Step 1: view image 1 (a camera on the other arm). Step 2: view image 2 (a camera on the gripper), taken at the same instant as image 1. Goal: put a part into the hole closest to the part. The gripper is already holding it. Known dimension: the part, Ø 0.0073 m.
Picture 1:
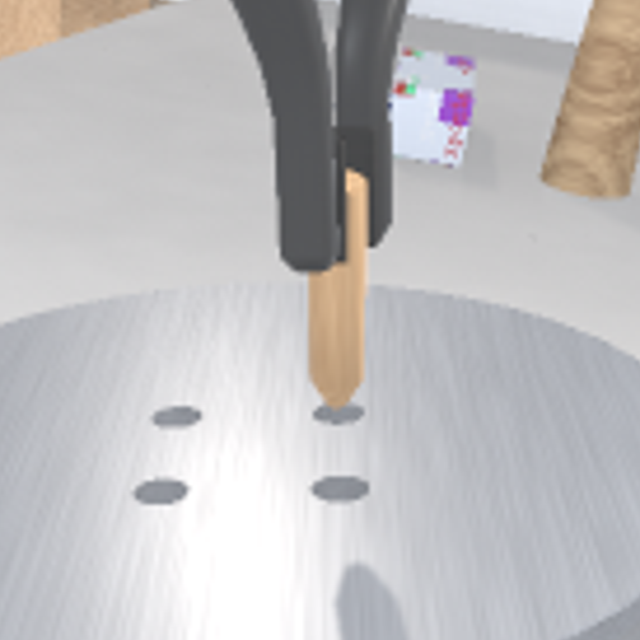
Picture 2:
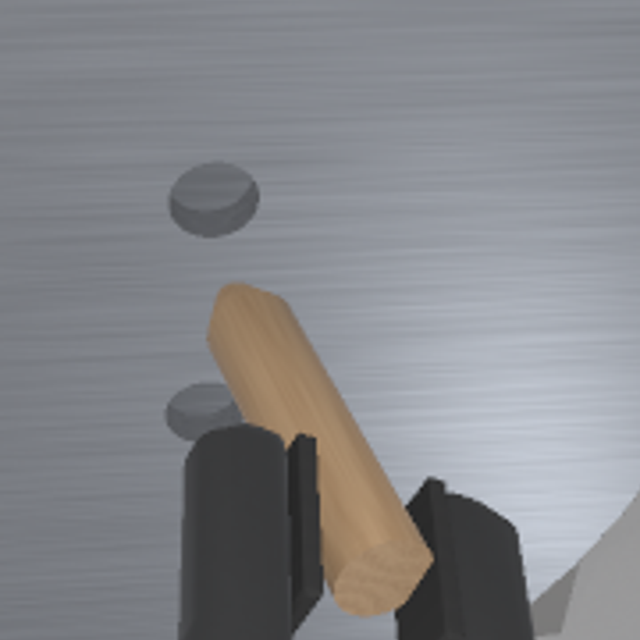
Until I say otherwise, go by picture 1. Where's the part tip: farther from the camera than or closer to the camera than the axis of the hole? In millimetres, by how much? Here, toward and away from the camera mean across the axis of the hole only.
0 mm

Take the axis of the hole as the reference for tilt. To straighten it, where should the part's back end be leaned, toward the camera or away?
It should be leaned away from the camera.

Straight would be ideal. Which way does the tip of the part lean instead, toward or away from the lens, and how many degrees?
Away from the lens, 11.6°
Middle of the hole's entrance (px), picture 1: (340, 488)
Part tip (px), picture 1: (336, 401)
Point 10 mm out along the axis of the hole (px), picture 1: (338, 423)
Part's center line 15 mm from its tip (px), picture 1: (336, 306)
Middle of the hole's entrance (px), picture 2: (213, 200)
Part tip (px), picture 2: (233, 297)
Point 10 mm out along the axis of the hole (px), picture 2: (226, 270)
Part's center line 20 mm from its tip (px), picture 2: (318, 457)
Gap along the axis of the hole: 13 mm
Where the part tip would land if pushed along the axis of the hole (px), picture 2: (215, 202)
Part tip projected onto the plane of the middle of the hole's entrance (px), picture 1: (339, 489)
